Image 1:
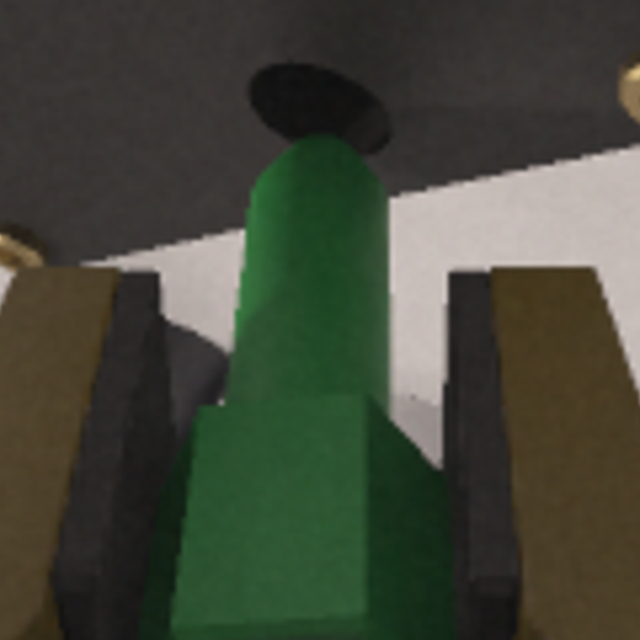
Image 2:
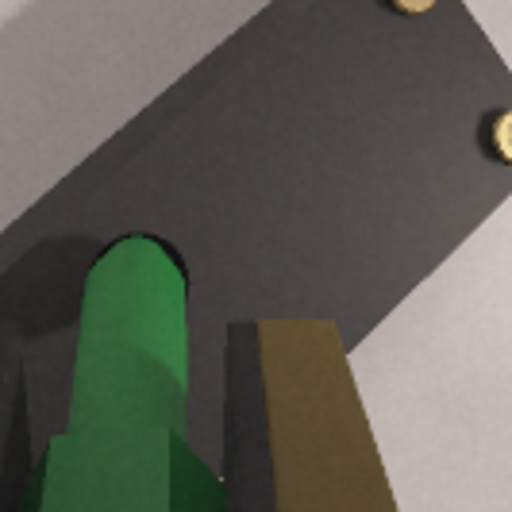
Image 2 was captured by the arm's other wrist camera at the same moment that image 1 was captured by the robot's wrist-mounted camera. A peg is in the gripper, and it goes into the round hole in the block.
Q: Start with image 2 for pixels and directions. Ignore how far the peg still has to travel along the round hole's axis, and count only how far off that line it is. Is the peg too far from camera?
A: No

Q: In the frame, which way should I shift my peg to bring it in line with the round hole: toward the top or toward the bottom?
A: bottom

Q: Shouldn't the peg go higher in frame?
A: No

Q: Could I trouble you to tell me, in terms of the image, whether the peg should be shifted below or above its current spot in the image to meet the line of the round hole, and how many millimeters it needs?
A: Below, 2.3 mm

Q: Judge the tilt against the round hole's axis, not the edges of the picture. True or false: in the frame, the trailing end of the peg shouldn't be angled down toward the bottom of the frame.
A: True

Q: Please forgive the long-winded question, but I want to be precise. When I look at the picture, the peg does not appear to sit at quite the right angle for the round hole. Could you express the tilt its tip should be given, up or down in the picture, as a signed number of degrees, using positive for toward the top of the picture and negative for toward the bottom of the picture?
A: -30°

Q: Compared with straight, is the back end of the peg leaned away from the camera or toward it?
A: Toward the camera
